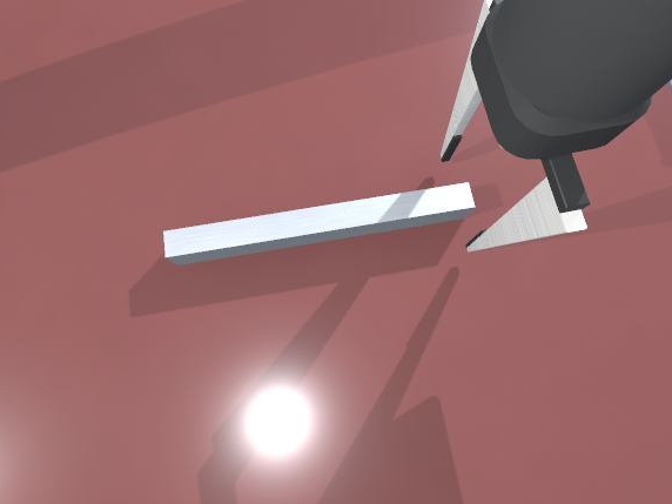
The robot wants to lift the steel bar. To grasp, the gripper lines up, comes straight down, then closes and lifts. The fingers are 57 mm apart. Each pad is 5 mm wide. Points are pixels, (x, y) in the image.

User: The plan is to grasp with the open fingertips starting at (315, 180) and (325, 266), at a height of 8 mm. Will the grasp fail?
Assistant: No.
